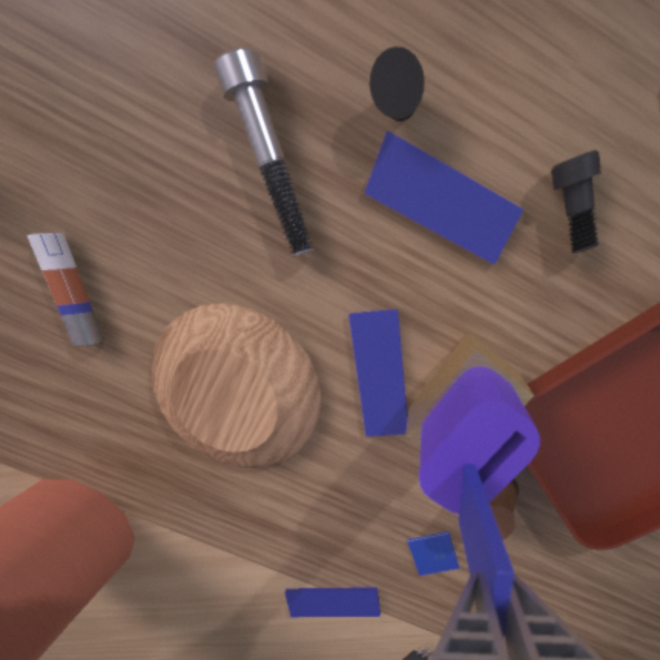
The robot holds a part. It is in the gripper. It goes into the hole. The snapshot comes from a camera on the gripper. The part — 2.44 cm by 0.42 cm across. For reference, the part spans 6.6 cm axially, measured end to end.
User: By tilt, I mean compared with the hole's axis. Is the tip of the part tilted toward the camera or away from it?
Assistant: away

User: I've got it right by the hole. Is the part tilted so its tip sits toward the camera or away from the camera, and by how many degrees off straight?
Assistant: Tip away from the camera, 3.4°

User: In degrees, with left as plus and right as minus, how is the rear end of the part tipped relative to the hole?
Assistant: -3.7°

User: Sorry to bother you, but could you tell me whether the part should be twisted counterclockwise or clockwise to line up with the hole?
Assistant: Clockwise

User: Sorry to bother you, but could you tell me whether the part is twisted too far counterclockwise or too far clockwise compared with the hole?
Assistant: Counterclockwise

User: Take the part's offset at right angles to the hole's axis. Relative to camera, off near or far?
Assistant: Far

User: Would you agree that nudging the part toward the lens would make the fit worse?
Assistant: No

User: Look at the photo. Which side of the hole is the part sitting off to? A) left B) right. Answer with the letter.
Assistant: A

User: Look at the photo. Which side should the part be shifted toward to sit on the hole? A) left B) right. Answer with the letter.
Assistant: B
